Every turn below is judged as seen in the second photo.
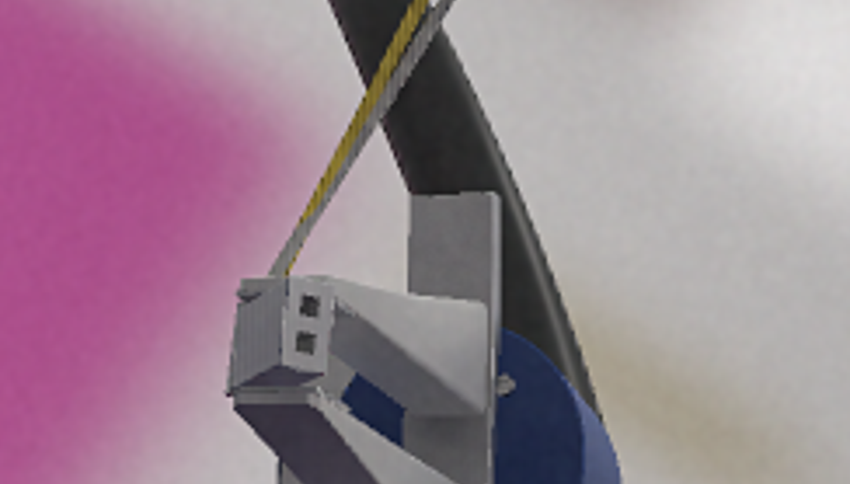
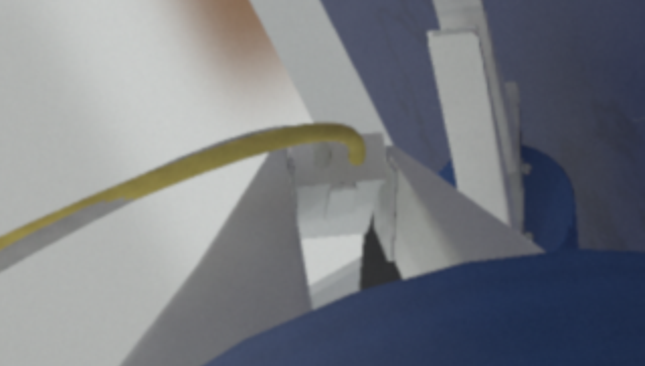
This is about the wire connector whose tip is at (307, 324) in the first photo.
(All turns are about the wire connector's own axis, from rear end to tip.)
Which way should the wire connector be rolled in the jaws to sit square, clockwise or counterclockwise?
clockwise
